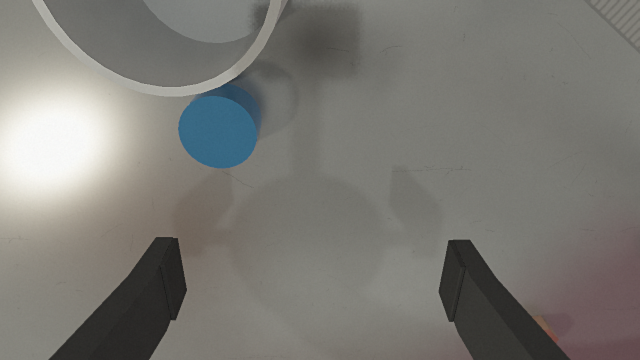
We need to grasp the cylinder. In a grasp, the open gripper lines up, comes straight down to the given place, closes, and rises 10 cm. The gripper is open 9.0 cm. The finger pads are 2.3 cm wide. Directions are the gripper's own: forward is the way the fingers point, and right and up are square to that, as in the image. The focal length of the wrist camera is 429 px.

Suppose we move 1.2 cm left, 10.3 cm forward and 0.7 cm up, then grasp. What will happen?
A finger hits the cylinder on the way in.

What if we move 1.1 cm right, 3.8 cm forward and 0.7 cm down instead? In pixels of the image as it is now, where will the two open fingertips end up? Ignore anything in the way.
(234, 220) and (442, 222)

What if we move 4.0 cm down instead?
(197, 344) and (427, 345)
